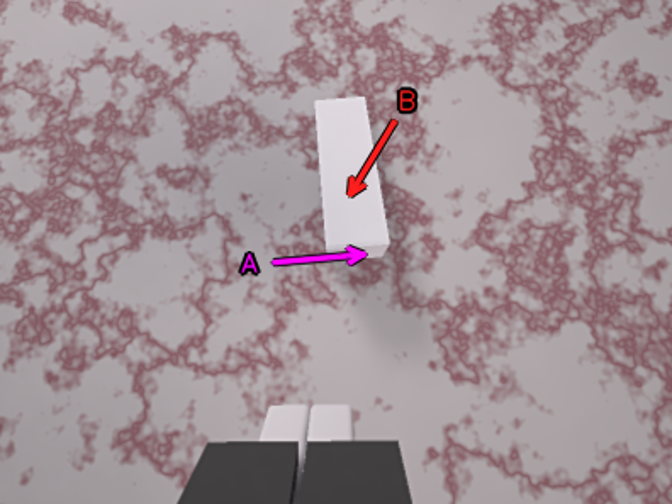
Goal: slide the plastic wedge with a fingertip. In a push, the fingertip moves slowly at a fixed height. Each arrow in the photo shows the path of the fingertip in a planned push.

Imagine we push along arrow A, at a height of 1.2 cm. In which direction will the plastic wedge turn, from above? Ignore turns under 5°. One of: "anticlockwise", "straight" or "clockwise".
anticlockwise
